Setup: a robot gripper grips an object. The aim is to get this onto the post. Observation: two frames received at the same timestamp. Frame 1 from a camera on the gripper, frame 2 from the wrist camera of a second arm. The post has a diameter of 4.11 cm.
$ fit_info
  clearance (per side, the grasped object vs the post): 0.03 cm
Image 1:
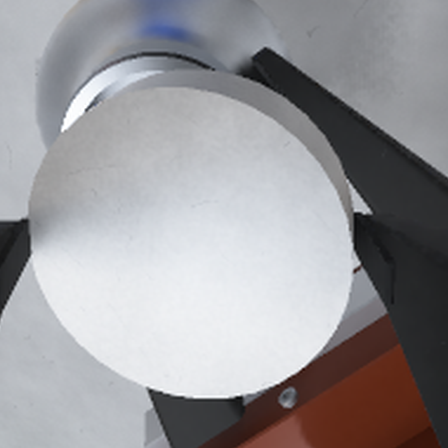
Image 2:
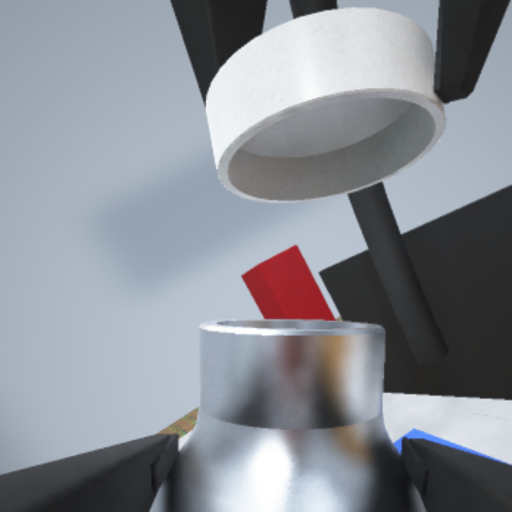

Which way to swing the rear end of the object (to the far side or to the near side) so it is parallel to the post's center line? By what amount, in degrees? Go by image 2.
Near side, 7°

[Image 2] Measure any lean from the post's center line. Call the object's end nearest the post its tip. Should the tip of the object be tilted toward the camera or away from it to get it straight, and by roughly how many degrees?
Away from the camera, 7°

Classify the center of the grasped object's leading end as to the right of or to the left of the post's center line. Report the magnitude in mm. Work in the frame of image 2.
Right, 7.0 mm

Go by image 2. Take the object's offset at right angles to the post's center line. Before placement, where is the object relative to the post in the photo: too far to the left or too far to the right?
It's too far to the right.

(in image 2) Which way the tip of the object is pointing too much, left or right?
It points too much to the right.

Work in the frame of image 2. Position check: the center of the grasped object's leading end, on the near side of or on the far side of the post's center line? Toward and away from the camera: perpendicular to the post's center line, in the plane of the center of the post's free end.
Near side

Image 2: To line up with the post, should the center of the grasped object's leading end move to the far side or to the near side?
Far side

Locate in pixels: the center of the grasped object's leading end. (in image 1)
(200, 214)

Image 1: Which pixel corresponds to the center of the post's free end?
(156, 153)

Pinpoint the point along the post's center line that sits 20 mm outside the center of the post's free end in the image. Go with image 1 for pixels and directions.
(151, 186)

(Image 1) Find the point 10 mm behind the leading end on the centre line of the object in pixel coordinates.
(184, 242)

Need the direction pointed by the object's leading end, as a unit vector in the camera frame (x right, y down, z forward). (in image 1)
[0.27, -0.22, 0.94]

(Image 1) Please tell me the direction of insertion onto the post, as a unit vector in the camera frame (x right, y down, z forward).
[0.04, -0.21, 0.98]

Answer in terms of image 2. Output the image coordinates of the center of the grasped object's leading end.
(329, 160)

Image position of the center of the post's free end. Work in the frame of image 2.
(292, 323)

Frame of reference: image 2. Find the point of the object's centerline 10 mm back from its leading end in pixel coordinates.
(320, 112)

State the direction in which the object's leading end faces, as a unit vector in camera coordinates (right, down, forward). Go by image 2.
[0.18, 0.98, 0.01]

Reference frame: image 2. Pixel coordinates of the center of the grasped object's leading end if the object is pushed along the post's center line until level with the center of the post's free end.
(324, 325)

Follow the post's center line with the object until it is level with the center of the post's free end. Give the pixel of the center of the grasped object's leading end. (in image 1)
(198, 151)
